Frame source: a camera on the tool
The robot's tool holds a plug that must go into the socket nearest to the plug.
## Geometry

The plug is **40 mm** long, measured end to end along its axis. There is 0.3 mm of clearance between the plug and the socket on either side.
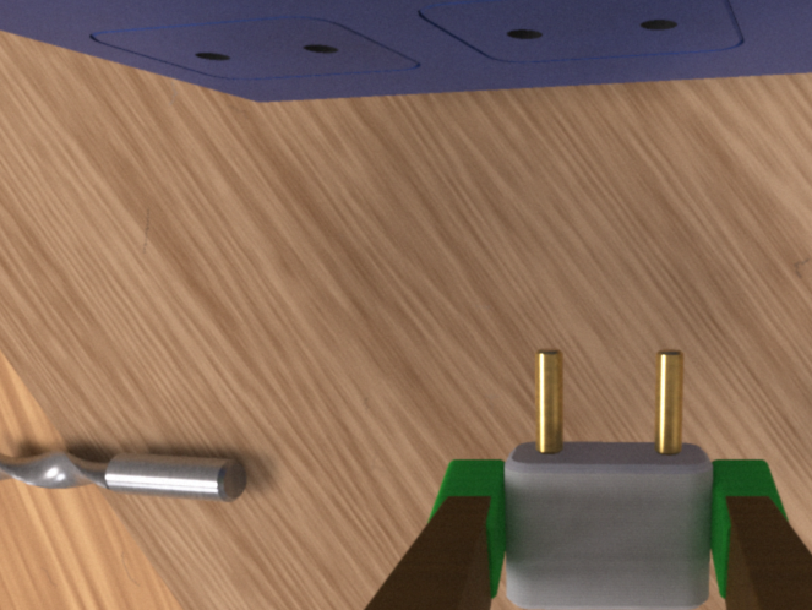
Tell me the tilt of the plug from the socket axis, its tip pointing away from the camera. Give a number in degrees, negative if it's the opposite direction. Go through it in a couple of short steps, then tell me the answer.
Tip at (609, 350)
30 mm back along its center line: (608, 532)
If it were straight, that would be at (609, 533)
The difference has a component of 1.2 px away from the camera
At about 1.96 px/mm, that's 1.2 / 1.96 = 0.6 mm
Its rear end leans asin(0.6 / 30) = 1° that way, so its tip points toward the camera
Answer: -1
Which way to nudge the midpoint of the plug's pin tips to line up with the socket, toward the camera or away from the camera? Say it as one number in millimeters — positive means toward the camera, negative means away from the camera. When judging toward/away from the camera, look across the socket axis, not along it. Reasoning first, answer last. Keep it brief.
Tip at (609, 350), socket at (590, 29)
Gap along the axis ≈ 44.8 mm
Pushed straight in, it lands at (610, 48)
Its miss has a component of 18.7 px away from the camera
Scale that way ≈ 1.85 px/mm
Offset = 18.7 / 1.85 = 10.1 mm
Answer: 10.1
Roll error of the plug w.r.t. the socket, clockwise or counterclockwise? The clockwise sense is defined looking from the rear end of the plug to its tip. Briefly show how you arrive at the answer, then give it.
Across its tip, its midline runs from (535, 349) to (683, 350)
Matched to the socket, that would run from (539, 347) to (682, 352)
So it's rolled about 15° clockwise
Answer: clockwise
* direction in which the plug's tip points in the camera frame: [0.01, -0.98, -0.18]
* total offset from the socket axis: 10.5 mm
